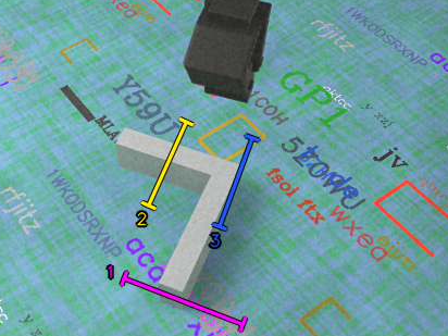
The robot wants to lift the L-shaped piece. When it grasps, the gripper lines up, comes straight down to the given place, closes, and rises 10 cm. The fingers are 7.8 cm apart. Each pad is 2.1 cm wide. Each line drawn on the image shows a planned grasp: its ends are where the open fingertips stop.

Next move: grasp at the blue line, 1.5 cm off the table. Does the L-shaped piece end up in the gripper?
No.
